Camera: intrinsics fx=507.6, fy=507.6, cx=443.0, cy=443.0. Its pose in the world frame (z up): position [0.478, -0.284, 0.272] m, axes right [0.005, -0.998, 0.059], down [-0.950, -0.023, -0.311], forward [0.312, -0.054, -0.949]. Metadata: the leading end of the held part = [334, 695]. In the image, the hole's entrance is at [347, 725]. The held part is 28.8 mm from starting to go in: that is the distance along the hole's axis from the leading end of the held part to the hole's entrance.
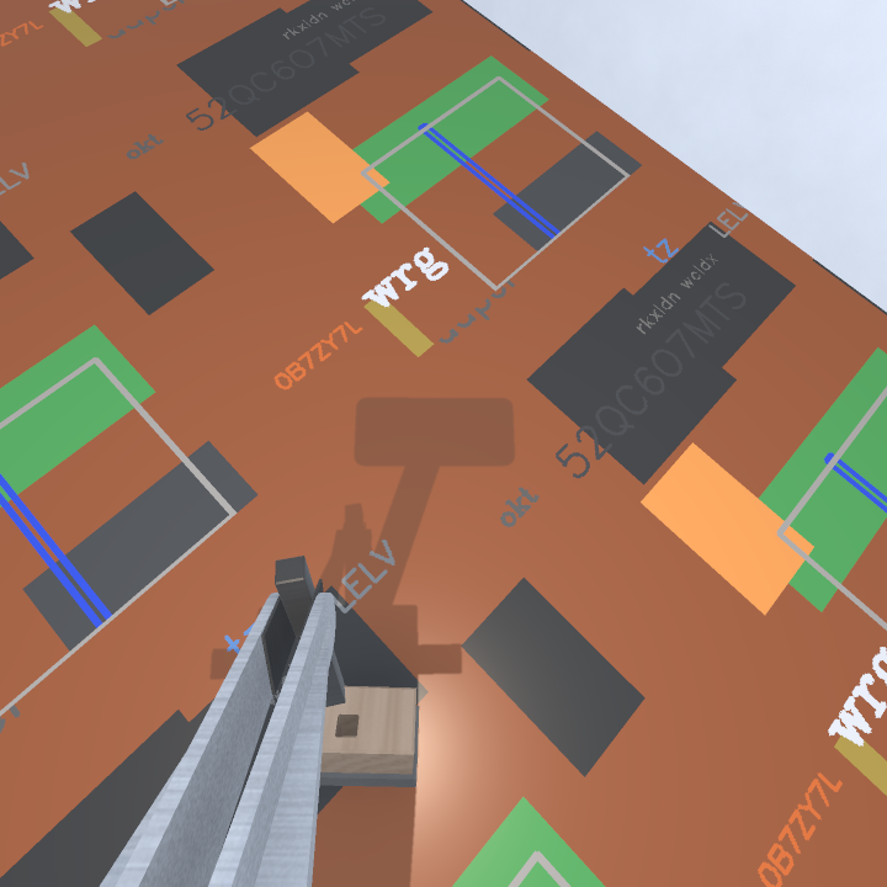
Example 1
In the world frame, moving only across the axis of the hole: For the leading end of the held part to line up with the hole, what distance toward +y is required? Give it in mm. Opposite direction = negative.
-3.2

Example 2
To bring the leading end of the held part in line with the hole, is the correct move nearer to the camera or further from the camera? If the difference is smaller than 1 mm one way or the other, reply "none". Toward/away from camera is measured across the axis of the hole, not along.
nearer

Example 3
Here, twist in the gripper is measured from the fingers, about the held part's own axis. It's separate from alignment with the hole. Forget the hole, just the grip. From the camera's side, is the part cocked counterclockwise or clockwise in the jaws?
counterclockwise

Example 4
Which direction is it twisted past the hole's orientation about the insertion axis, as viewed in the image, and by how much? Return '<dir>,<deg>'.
counterclockwise,12

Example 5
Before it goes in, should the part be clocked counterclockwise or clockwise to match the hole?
clockwise

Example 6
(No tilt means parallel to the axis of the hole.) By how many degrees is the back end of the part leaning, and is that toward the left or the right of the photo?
4°, toward the left.

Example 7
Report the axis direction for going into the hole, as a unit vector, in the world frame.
[-0.51, 0.01, -0.86]

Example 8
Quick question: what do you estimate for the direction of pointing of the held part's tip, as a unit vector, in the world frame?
[-0.49, -0.05, -0.87]

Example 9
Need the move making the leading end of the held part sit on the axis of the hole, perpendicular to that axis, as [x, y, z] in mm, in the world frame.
[-0.4, -3.2, 0.2]
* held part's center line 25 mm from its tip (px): [324, 665]
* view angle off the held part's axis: 24°
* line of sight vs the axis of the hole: 20°
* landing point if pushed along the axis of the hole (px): [339, 724]
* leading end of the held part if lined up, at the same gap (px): [343, 696]
